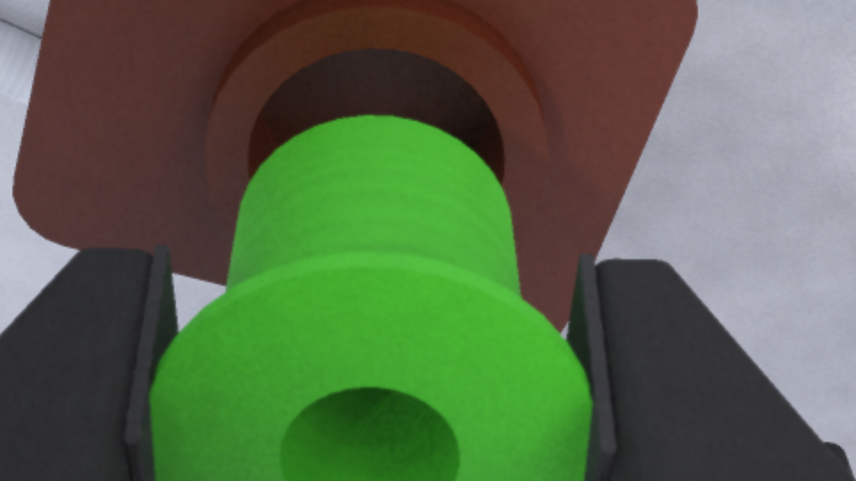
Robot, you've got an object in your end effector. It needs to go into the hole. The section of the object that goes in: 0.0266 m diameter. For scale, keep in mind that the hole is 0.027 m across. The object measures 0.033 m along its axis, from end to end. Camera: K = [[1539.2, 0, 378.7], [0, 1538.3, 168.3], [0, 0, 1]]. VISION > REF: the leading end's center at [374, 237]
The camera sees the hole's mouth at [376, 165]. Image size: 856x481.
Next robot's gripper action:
It's lined up and straight, so push it straight in.
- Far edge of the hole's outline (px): [373, 272]
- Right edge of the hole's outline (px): [504, 167]
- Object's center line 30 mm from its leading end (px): [370, 438]
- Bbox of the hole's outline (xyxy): [248, 48, 504, 272]
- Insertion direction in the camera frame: [0.01, -0.49, 0.87]
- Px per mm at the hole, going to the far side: 8.3
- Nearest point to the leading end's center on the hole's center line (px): [374, 238]
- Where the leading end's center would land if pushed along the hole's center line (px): [376, 164]
